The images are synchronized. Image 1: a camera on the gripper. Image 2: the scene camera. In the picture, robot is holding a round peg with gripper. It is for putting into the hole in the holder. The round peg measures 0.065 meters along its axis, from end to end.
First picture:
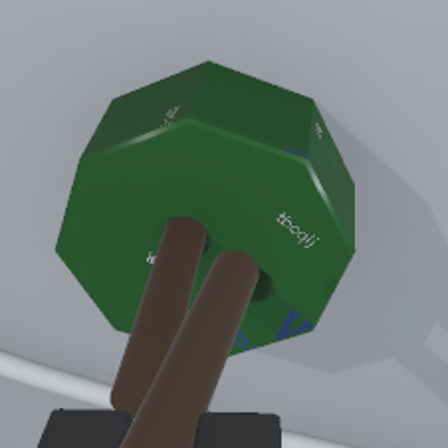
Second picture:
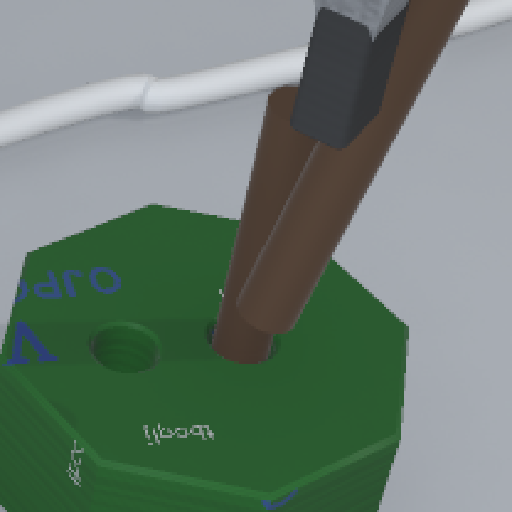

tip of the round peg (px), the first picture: (235, 271)
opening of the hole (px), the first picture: (249, 286)
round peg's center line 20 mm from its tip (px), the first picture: (206, 337)
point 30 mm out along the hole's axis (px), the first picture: (231, 398)
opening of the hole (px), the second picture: (125, 346)
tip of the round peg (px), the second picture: (266, 311)
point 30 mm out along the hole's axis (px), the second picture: (158, 183)
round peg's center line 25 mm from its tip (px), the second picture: (339, 172)
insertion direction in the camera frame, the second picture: [-0.06, 0.72, 0.69]
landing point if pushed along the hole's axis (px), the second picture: (241, 409)
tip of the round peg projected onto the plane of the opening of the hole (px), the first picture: (247, 210)
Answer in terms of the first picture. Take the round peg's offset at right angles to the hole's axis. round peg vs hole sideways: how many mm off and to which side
3.1 mm, left
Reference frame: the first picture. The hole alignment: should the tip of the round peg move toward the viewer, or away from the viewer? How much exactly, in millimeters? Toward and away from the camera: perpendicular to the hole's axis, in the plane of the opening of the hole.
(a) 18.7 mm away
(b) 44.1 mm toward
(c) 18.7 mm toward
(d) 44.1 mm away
a
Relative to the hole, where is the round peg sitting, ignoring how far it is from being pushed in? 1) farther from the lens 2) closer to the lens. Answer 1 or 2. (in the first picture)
2
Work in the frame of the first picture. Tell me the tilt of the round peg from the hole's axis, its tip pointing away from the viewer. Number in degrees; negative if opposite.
8
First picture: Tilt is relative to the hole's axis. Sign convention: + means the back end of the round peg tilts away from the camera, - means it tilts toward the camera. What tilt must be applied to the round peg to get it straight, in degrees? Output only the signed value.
+8
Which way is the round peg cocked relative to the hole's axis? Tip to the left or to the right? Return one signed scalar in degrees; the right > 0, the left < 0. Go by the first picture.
7
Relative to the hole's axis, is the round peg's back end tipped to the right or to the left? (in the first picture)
left
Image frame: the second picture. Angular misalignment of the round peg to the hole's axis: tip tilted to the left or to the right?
left
